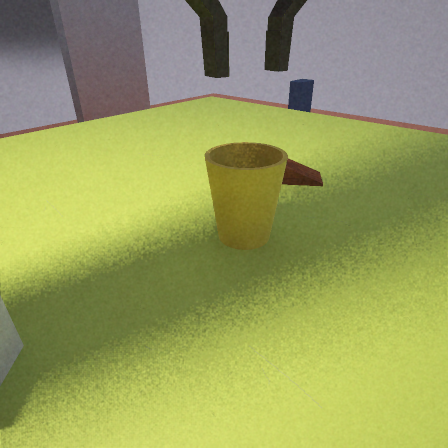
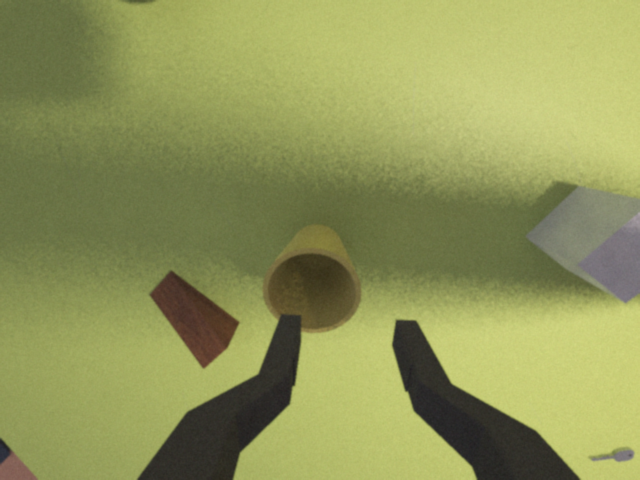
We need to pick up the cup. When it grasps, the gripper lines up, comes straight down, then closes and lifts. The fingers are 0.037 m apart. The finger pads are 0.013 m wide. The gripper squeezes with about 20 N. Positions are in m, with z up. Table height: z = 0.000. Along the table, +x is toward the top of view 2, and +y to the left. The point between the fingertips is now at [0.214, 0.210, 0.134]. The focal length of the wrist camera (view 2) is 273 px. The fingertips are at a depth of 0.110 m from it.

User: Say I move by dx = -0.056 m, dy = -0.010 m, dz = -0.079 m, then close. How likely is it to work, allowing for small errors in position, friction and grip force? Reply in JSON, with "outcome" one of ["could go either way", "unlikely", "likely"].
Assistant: {"outcome": "unlikely"}
